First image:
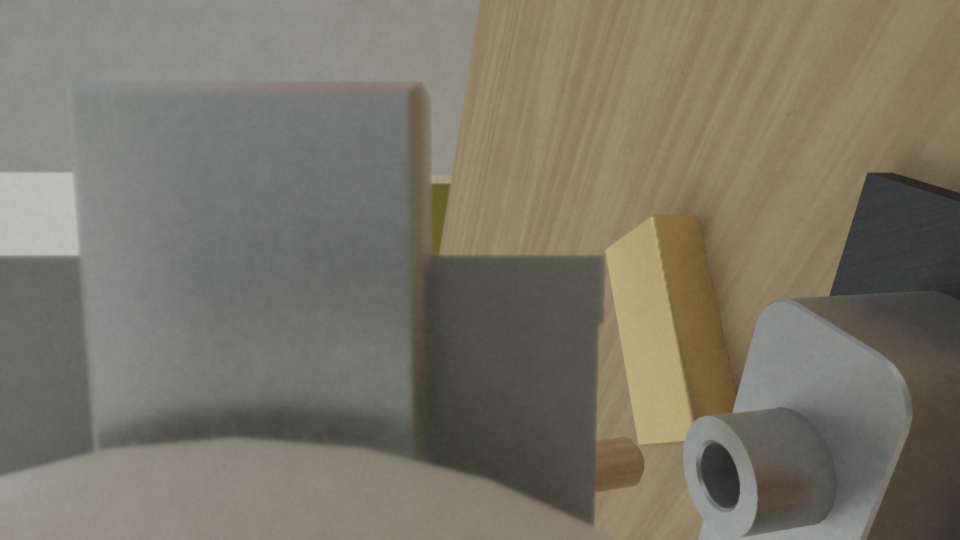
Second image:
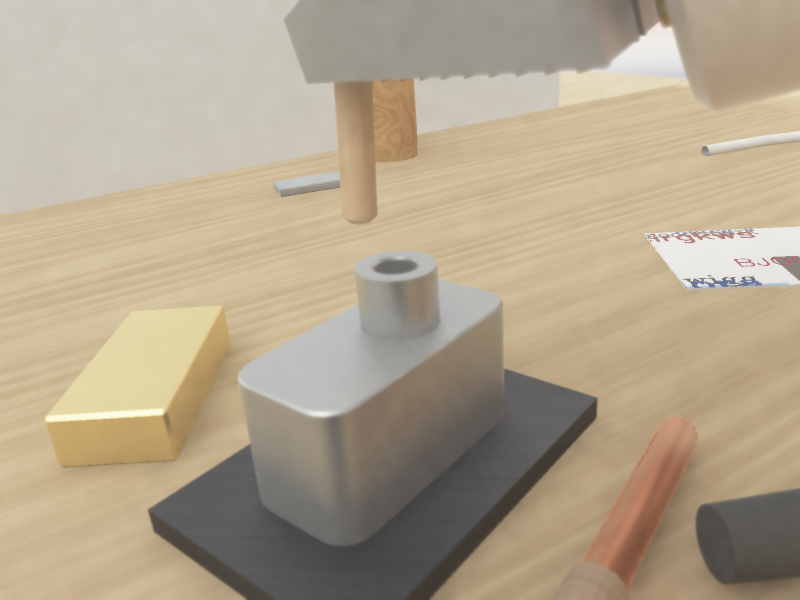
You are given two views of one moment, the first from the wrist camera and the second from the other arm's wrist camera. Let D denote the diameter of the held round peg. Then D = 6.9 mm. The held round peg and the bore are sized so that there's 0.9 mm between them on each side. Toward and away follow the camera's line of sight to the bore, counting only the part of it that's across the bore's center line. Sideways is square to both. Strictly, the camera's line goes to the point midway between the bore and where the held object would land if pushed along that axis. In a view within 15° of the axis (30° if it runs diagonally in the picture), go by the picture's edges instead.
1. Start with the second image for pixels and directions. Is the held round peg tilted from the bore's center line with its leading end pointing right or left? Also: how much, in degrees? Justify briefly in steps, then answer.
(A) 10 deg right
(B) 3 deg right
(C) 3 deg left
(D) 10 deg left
Leading end at x=360, y=220
20 mm back along its center line: x=354, y=116
If it were straight, that would be at x=349, y=116
The difference has a component of 5.0 px right
At about 5.44 px/mm, that's 5.0 / 5.44 = 0.9 mm
Its back end leans asin(0.9 / 20) = 3° that way, so its leading end points left
Final answer: C
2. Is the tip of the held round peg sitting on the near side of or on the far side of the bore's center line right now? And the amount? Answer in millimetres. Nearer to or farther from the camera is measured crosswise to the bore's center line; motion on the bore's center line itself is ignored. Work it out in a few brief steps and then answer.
The second image: leading end at x=360, y=220, bore at x=395, y=265
The first image: leading end at x=635, y=460, bore at x=717, y=475
Let g be the gap along the axis, d the offset away from the second image's camera, and s the offset to the right in the second image
s ≈ -6.2 mm
In the second image it looks 9.3 mm out along the axis: 0.93 g + 0.36 d + 0.01 s = 9.3
In the first image it looks -3.7 mm across the axis (down is positive): -1.0 d + 0.03 s = -3.7
Solving: g = 8.7 mm, d = 3.5 mm
Final answer: Far side, 3.5 mm
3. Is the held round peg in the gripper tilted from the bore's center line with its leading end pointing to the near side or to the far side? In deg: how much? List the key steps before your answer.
If it were straight, the held round peg would be seen about 73° from end-on
It's seen about 71° from end-on
Its back end leans 73 - 71 = 2° to the near side, so its leading end points to the far side
Final answer: Far side, 2 deg
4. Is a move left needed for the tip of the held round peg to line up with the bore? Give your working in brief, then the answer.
Leading end at x=360, y=220, bore at x=395, y=265
Gap along the axis ≈ 8.6 mm
Pushed straight in, it lands at x=364, y=261
Its miss has a component of 31.2 px left
Scale that way ≈ 5.03 px/mm
Offset = 31.2 / 5.03 = 6.2 mm
Final answer: No
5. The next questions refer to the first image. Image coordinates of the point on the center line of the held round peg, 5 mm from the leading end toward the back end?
x=605, y=464
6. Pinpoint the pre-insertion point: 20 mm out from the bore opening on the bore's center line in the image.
x=585, y=494
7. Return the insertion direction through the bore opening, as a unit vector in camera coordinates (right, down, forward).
[0.96, -0.03, 0.28]
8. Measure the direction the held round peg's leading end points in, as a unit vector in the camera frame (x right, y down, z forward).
[0.95, -0.04, 0.32]
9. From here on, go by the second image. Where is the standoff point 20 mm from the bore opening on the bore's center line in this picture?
x=387, y=164
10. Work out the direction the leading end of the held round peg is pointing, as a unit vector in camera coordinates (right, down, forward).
[0.02, 0.90, 0.43]
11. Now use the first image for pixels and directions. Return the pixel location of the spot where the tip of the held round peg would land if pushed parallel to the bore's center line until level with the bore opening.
x=687, y=453
